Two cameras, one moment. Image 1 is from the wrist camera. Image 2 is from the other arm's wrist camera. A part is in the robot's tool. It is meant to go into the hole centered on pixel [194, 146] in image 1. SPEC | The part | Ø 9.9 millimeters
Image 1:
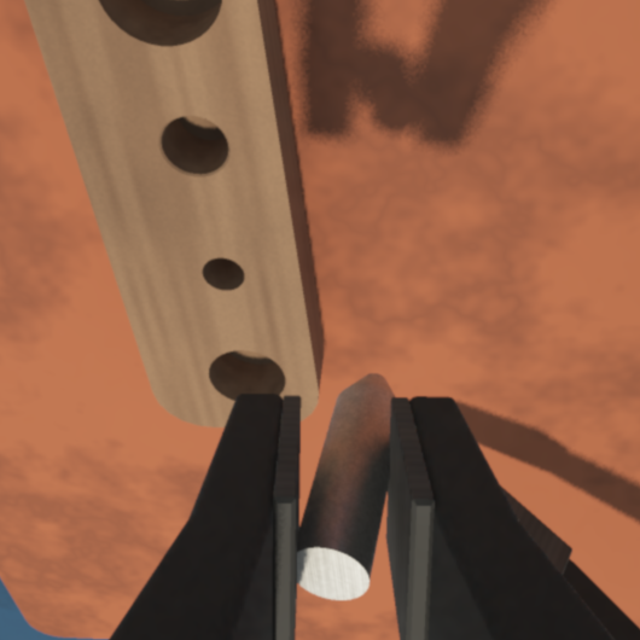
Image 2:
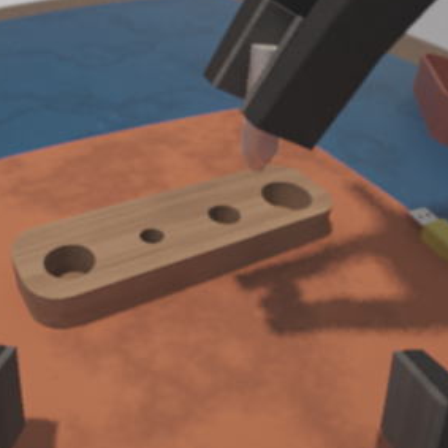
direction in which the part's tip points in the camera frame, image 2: [-0.07, 0.86, 0.50]

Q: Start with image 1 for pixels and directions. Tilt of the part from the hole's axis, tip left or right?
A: right

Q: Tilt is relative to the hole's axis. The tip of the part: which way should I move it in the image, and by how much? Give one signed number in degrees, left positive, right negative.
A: 8.0°
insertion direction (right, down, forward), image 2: [-0.07, 0.78, 0.62]
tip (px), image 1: (375, 381)
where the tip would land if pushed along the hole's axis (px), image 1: (384, 218)
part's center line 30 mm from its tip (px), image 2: (269, 61)

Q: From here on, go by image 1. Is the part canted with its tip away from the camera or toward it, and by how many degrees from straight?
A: Tip away from the camera, 2.1°

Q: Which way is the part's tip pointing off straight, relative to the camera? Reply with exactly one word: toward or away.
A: away
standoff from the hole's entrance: 41.7 mm
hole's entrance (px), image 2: (224, 213)
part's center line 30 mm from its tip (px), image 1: (334, 549)
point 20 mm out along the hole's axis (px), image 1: (169, 210)

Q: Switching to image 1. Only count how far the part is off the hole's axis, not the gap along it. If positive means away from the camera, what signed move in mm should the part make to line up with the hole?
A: -7.0 mm

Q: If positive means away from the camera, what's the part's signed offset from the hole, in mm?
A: +7.0 mm
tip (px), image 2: (256, 169)
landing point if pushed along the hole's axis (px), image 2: (237, 282)
